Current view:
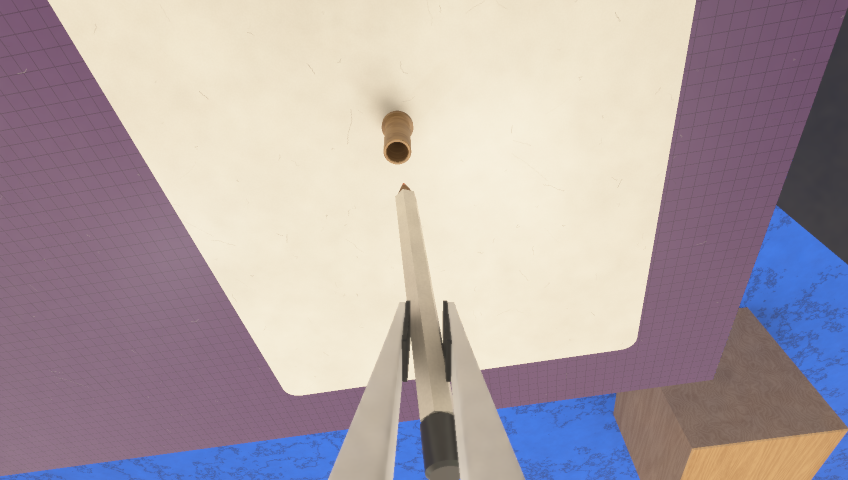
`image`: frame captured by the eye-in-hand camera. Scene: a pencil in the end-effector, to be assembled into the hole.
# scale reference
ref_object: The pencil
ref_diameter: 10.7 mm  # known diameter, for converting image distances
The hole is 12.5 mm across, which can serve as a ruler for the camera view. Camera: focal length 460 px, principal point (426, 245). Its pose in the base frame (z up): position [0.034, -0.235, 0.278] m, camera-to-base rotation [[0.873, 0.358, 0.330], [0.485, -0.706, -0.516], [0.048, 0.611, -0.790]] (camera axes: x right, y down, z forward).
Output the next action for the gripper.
Tilt the pencil's tail end 4° to the left, pivoting on its leading end. Move the pencil 3 mm to the left and 2 mm further from the camera. Then slide it straight in.
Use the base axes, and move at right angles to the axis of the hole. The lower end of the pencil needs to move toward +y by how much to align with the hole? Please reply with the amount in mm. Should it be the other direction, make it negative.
-3
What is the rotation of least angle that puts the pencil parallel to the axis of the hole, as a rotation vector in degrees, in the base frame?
[3, -3, 0]
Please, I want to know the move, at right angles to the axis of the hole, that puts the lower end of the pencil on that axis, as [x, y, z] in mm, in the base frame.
[-2.2, -3.0, 0.0]
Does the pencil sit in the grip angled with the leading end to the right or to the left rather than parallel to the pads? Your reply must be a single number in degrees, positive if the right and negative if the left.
-6
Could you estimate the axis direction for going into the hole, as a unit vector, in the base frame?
[0.00, 0.00, -1.00]
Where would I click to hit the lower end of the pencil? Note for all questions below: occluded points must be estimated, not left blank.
(403, 183)
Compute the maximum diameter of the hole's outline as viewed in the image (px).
22
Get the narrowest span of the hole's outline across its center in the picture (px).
20
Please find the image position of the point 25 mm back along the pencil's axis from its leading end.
(407, 210)
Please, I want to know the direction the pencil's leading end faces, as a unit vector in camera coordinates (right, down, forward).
[-0.11, -0.59, 0.80]
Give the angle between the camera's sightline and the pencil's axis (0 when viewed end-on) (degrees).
29
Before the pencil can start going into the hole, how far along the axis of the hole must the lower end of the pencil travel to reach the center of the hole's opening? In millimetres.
39 mm
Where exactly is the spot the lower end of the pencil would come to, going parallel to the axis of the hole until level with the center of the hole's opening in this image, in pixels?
(403, 149)
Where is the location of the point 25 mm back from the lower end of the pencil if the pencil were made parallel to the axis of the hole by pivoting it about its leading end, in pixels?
(404, 211)
